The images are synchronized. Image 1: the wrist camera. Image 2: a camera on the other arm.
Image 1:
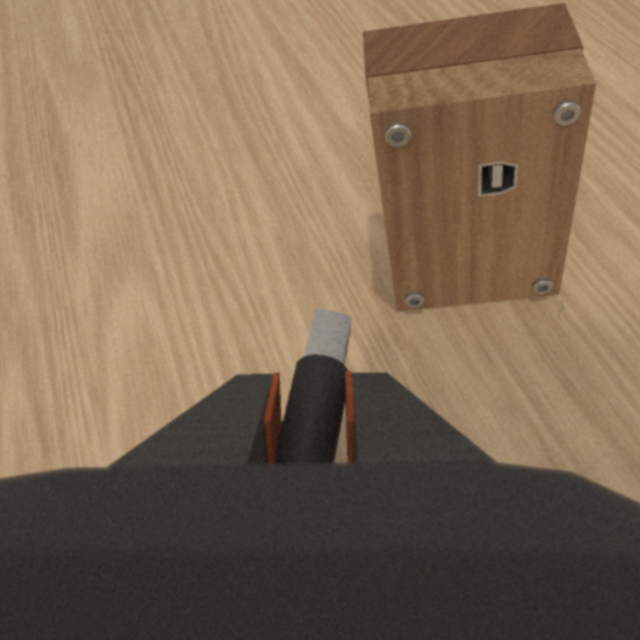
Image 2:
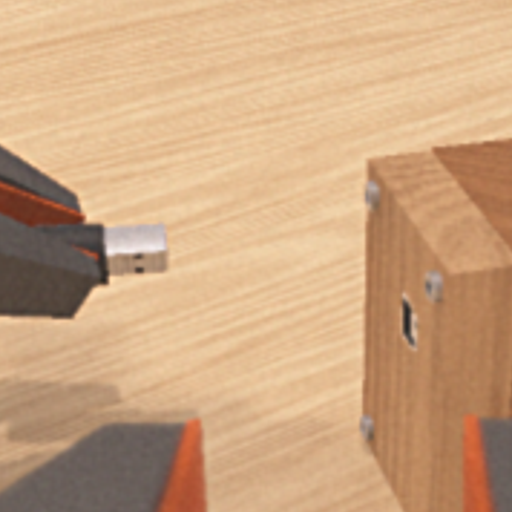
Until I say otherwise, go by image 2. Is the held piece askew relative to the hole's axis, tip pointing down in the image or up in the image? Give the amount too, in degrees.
4° down
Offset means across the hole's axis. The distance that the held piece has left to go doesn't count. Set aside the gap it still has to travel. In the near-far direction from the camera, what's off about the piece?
It's too far from the camera.
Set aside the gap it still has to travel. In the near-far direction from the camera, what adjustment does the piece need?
Move it nearer the camera.
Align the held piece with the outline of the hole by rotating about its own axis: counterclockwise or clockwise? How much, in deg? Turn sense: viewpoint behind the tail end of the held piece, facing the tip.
9° counterclockwise
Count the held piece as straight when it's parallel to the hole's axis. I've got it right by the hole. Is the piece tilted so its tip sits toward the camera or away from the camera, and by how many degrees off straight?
Tip toward the camera, 10°
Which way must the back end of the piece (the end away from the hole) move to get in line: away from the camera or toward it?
Toward it
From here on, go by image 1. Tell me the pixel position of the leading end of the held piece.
(333, 321)
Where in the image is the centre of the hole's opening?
(497, 178)
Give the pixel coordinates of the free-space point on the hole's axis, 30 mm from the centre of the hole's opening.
(520, 273)
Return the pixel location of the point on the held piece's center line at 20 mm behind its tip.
(315, 407)
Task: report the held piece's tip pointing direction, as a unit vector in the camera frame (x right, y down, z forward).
[0.14, -0.83, 0.54]
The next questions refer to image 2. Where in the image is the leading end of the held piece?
(167, 249)
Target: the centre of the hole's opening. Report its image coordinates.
(409, 324)
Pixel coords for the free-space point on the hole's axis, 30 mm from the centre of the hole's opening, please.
(254, 348)
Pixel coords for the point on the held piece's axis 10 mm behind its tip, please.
(116, 253)
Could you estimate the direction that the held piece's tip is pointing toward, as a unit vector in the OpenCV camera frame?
[0.99, -0.08, 0.15]
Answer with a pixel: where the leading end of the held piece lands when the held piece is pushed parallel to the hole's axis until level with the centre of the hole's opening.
(348, 226)
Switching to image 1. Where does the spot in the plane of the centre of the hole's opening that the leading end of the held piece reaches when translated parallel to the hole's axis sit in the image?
(332, 196)
